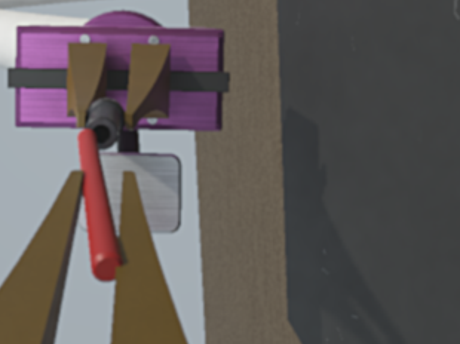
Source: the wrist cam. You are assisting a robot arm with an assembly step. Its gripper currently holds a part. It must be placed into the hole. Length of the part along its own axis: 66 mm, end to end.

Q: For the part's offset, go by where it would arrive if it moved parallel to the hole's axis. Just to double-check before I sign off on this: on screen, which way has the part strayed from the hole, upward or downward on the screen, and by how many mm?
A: Downward, 0.7 mm
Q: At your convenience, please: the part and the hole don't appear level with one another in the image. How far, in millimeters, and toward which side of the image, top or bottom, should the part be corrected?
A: Toward the top, 0.7 mm
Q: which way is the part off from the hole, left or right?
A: left
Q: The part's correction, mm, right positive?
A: 3.7 mm
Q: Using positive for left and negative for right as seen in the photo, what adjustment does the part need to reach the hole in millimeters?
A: -3.7 mm
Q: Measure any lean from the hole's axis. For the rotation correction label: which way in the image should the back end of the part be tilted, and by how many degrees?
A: Left, 8°
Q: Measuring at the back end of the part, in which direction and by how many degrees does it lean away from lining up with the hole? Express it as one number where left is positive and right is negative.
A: -8°
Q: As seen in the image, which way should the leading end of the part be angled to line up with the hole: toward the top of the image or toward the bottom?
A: bottom
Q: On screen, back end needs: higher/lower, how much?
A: Higher, 5°
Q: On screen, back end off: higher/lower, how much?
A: Lower, 5°
